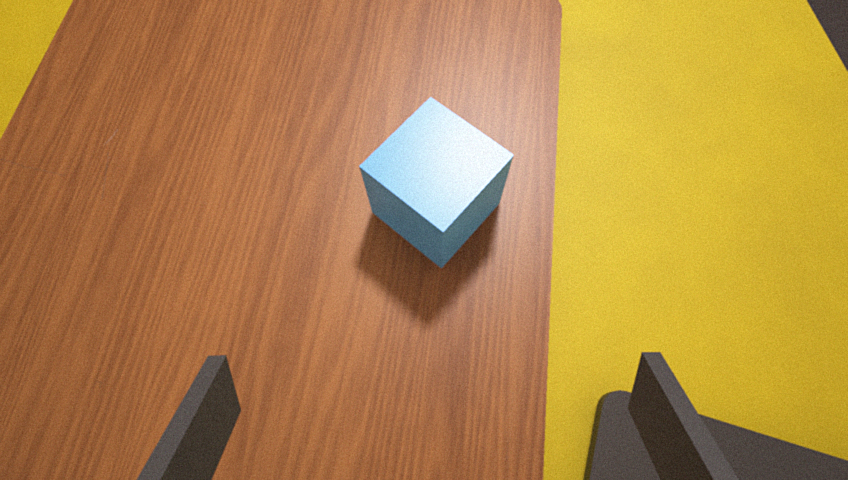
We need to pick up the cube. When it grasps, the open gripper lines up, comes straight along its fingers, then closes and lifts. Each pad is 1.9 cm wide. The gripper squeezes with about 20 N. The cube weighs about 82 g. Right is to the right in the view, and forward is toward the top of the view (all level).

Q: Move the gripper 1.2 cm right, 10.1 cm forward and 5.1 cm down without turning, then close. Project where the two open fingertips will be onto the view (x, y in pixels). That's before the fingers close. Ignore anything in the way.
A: [342, 145] and [577, 142]

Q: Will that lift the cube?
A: Yes

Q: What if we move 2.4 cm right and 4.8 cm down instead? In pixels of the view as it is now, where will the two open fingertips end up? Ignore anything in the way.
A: [358, 395] and [651, 393]

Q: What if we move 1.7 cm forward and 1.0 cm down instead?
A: [257, 322] and [609, 319]
